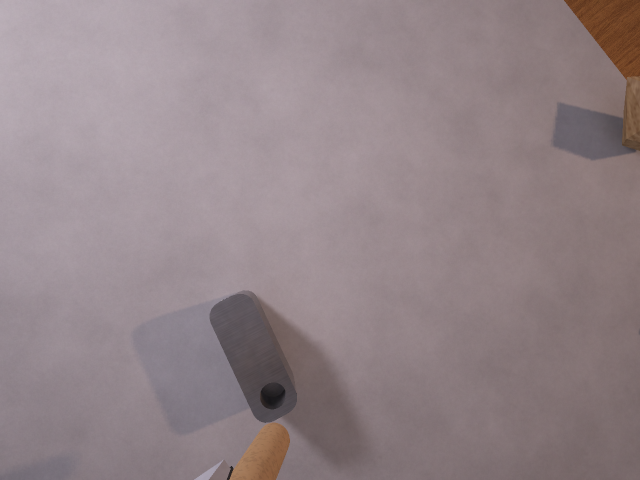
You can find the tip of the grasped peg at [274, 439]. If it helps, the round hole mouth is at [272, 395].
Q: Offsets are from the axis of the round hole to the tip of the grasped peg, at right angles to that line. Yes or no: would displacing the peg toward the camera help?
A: Yes
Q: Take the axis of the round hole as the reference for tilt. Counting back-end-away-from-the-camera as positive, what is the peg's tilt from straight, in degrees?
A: -7 degrees
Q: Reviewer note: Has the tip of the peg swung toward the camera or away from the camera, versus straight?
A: The tip has swung 7° away from the camera.
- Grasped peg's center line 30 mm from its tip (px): [257, 471]
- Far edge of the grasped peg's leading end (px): [273, 455]
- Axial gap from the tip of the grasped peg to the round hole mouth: 42.9 mm
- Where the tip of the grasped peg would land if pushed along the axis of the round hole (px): [274, 402]
